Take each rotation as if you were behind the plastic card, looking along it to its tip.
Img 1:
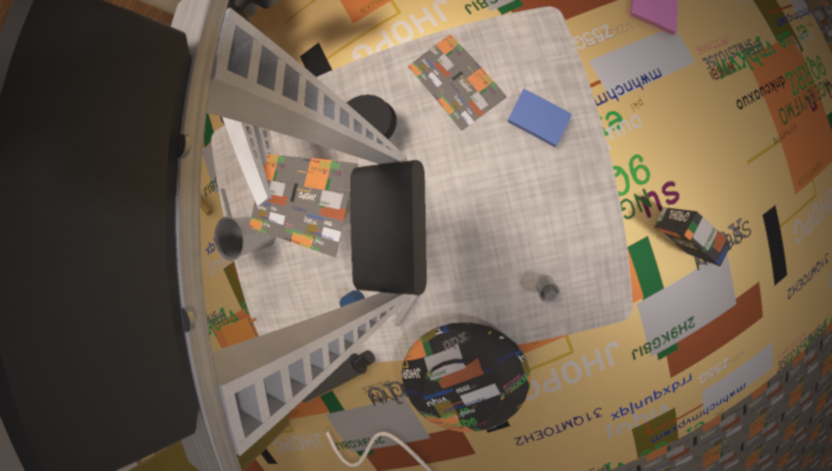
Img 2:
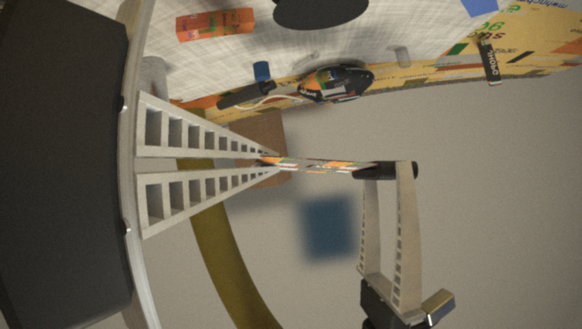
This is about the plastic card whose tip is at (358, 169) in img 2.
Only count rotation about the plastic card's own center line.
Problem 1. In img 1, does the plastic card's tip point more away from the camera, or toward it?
toward

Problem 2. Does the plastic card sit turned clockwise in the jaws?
no
